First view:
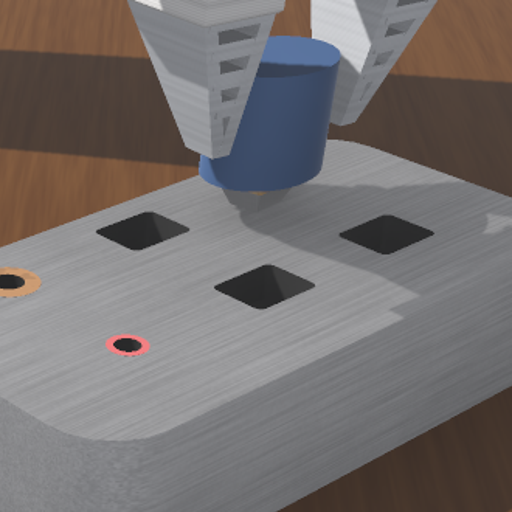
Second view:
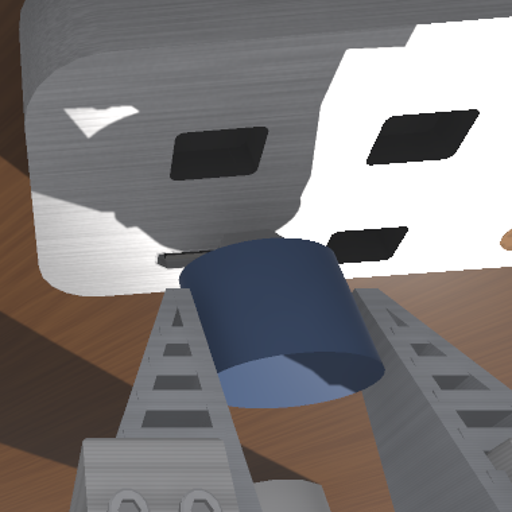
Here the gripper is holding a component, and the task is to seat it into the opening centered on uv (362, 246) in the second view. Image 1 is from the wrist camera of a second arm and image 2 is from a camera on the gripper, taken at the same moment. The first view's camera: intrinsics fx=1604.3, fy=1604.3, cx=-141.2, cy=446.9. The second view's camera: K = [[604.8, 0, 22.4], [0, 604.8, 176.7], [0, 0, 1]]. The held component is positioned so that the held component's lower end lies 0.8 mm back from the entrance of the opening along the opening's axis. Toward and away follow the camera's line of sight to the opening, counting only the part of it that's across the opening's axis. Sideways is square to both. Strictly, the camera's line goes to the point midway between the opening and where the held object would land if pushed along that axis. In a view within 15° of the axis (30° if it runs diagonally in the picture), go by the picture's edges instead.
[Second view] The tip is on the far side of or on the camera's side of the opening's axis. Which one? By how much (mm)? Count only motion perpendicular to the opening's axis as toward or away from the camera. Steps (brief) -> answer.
The second view: tip at (246, 241), opening at (362, 246)
The first view: tip at (255, 201), opening at (142, 230)
Let g be the gap along the axis, d the offset away from the second view's camera, and s the offset to the right in the second view
s ≈ -18.6 mm
In the second view it looks -8.1 mm out along the axis: 0.86 g + 0.51 d + 0.04 s = -8.1
In the first view it looks 20.1 mm across the axis (right is positive): -0.96 d - 0.27 s = 20.1
Solving: g = 0.8 mm, d = -15.7 mm
Answer: 15.7 mm to the camera's side

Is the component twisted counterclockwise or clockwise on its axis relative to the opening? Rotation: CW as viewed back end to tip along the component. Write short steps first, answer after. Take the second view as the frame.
Across its tip, its midline runs from (223, 244) to (269, 238)
Matched to the opening, that would run from (223, 242) to (268, 240)
So it's rolled about 7° counterclockwise
Answer: Counterclockwise

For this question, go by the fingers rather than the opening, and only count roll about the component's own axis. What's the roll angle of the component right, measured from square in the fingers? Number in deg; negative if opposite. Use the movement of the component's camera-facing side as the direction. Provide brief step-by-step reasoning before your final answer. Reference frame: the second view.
Across its tip, its midline runs from (223, 244) to (269, 238)
Square in the fingers, that would run from (223, 241) to (268, 241)
So it's rolled about 12° left
Answer: -12

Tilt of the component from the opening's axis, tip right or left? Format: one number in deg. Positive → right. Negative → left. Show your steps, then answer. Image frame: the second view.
Tip at (246, 241)
20 mm back along its center line: (276, 337)
If it were straight, that would be at (281, 337)
The difference has a component of 4.0 px left
At about 6.33 px/mm, that's 4.0 / 6.33 = 0.6 mm
Its back end leans asin(0.6 / 20) = 2° that way, so its tip points right
Answer: 2

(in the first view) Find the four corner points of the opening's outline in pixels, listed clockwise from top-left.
(92, 231), (149, 210), (193, 229), (135, 252)

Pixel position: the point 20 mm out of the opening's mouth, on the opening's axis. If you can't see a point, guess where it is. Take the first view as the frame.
(151, 125)

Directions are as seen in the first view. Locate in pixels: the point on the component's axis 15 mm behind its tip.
(266, 124)

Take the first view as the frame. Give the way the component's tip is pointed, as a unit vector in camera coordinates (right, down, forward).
[-0.01, 0.85, 0.52]

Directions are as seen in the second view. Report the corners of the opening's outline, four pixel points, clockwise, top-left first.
(332, 231), (411, 225), (390, 260), (316, 265)

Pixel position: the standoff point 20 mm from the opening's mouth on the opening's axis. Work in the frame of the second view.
(411, 339)

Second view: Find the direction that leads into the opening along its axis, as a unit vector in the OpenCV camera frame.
[-0.04, -0.72, 0.69]

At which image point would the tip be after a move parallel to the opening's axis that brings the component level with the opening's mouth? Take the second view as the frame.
(244, 238)

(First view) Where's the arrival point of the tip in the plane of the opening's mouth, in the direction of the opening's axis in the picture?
(255, 205)

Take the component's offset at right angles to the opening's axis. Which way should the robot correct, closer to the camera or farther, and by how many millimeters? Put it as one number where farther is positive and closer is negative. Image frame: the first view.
-14.4 mm
